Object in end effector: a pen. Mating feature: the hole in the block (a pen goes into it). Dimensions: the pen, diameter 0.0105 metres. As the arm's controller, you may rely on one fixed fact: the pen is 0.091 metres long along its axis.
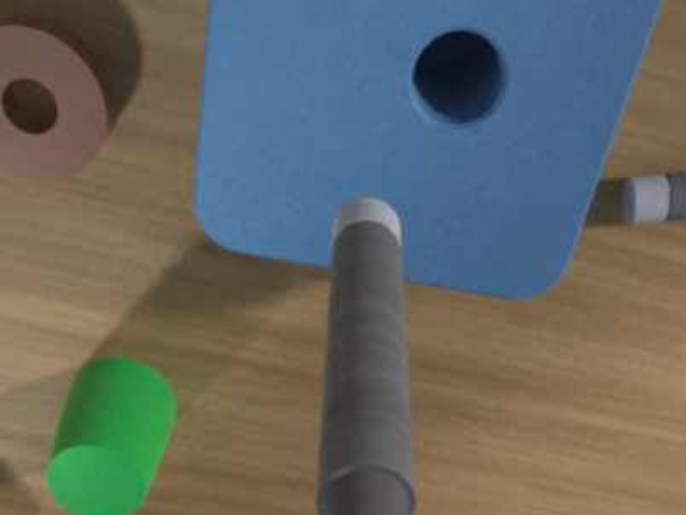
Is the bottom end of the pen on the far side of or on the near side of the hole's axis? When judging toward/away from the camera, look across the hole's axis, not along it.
far side
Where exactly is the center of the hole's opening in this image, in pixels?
(458, 80)
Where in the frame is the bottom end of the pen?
(366, 226)
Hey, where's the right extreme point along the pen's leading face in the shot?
(393, 223)
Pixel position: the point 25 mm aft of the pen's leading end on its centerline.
(366, 305)
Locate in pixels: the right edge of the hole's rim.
(503, 73)
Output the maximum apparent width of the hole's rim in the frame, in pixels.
96
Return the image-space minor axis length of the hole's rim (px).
89
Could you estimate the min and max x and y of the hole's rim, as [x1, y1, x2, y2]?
[412, 31, 503, 126]
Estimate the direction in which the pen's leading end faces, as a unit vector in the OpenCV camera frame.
[0.00, -0.65, 0.76]
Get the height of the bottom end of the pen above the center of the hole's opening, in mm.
38.0
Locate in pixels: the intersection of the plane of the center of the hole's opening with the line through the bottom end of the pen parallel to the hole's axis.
(366, 138)
